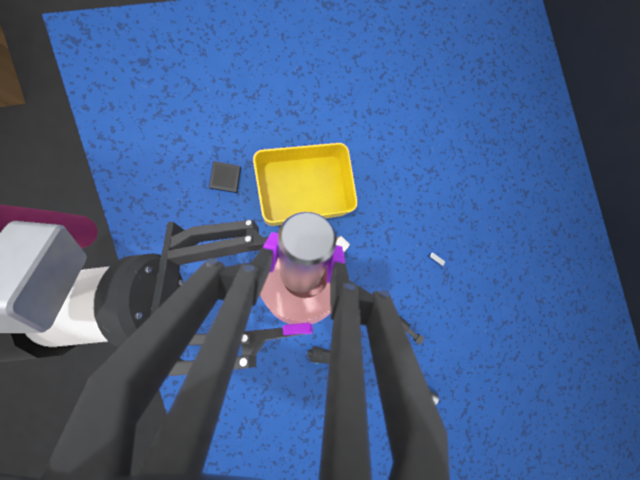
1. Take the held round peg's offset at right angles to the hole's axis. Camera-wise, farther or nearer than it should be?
Farther
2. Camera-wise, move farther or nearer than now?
Nearer
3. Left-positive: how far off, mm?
3.3 mm
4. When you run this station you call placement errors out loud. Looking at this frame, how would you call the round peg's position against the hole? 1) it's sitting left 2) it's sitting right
1
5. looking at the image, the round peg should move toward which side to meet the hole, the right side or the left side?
the right side
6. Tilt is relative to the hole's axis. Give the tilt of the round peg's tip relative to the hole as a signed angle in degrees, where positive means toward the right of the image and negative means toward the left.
-4°
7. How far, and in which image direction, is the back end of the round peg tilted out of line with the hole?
4° to the right
